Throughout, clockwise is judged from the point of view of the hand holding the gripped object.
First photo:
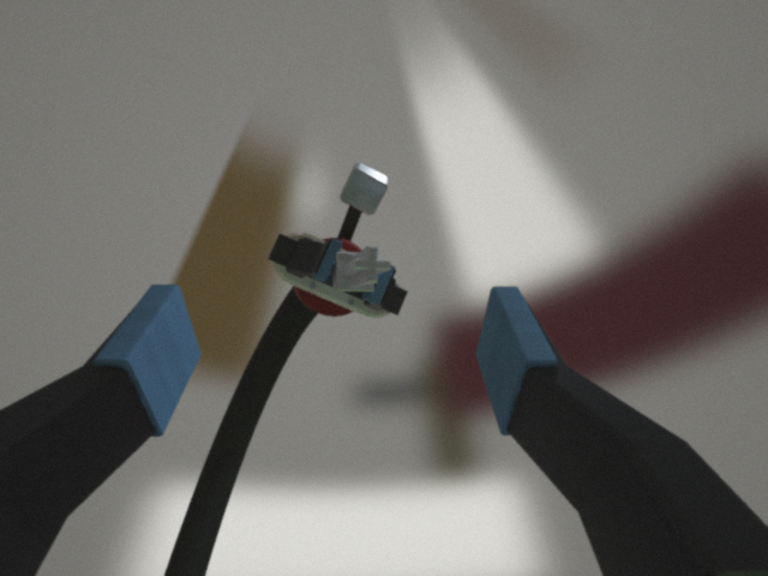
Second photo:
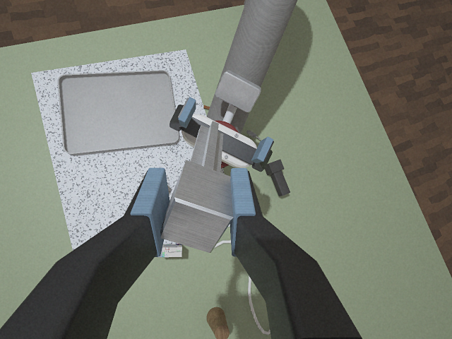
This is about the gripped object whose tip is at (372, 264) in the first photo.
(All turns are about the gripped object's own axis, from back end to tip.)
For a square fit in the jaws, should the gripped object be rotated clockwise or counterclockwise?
Counterclockwise
